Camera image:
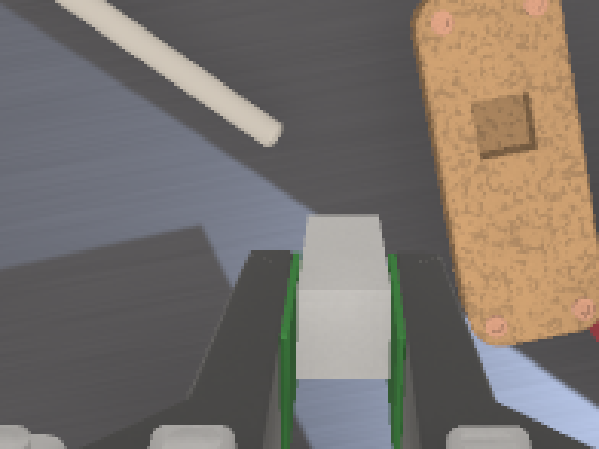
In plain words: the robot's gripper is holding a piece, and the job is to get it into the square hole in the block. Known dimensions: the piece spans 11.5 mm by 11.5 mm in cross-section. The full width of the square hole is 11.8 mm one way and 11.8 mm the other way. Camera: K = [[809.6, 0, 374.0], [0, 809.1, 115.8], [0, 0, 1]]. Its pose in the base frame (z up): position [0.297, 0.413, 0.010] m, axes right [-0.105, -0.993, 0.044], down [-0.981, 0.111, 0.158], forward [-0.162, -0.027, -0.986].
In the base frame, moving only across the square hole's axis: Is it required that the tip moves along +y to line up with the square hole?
No
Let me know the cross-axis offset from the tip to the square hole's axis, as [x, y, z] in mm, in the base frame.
[10.5, -34.7, 0.0]
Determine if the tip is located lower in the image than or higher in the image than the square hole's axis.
Lower
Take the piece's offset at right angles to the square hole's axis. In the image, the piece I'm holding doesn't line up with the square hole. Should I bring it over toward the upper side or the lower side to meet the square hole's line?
upper
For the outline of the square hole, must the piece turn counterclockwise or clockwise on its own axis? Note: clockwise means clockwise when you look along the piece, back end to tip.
Counterclockwise
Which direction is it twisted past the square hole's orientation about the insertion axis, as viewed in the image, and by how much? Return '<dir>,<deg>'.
clockwise,12.2
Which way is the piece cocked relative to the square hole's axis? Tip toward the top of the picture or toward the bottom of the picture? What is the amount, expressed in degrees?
0.0°
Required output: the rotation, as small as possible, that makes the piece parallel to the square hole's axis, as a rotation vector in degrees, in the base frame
[0, 0, 0]
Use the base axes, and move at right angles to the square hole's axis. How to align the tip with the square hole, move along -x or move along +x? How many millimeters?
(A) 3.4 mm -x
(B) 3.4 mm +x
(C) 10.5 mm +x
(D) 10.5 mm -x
C
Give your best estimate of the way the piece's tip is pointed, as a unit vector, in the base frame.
[0.00, 0.00, -1.00]
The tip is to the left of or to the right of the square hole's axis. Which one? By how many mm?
33.4 mm left
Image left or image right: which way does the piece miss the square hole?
Image left
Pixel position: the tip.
(342, 249)
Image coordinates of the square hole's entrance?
(505, 126)
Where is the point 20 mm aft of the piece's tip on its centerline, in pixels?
(343, 295)
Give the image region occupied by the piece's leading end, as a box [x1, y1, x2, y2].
[307, 214, 378, 283]
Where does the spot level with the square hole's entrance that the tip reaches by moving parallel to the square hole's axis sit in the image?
(341, 195)
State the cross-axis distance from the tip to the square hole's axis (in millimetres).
36.3
